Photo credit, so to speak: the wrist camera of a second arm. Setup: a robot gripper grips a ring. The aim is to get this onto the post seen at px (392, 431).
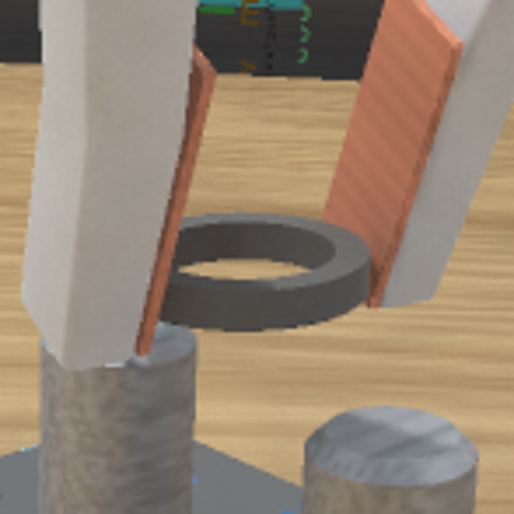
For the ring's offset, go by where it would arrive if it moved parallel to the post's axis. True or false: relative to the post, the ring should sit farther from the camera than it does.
False
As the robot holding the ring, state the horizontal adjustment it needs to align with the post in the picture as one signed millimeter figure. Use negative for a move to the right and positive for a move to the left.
-16.4 mm
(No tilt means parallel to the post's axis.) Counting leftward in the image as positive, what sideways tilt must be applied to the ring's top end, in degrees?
-2°
